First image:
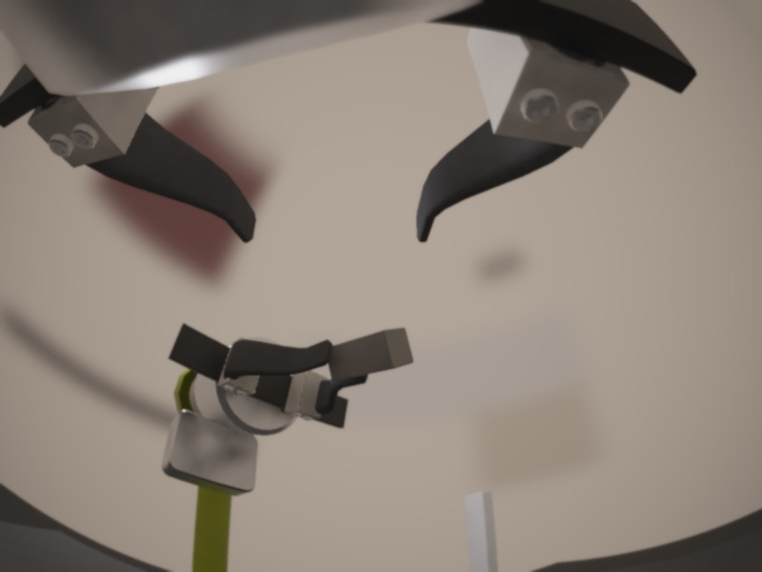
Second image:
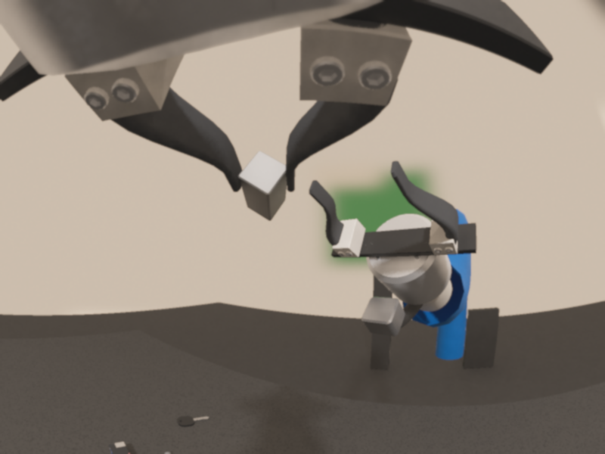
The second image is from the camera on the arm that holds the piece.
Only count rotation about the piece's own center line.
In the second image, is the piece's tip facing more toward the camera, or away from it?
Away
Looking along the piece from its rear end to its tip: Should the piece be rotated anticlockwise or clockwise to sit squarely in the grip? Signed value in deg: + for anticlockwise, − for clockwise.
31
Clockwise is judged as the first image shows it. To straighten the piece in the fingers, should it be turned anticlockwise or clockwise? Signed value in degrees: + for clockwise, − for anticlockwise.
31
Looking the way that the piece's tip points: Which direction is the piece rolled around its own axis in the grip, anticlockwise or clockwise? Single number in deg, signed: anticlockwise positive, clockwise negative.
-31
